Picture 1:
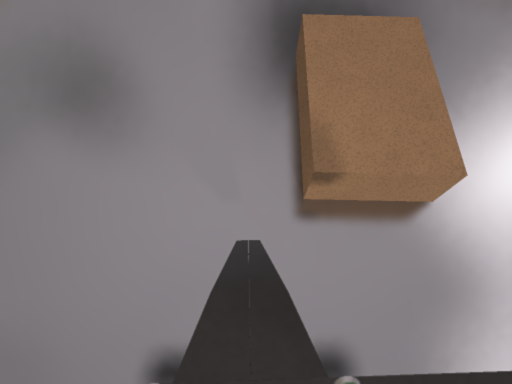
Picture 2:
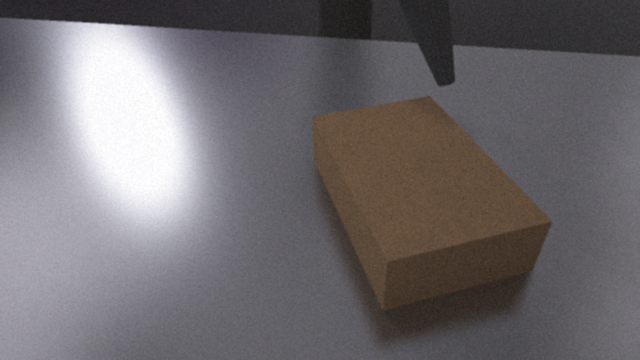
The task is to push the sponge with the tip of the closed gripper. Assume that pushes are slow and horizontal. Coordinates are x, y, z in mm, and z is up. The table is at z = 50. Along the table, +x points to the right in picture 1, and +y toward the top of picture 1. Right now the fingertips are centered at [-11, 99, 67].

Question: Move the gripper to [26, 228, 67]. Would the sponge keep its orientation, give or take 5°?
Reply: No

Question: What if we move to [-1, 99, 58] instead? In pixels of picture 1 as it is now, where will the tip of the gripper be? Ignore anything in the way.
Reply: [270, 249]
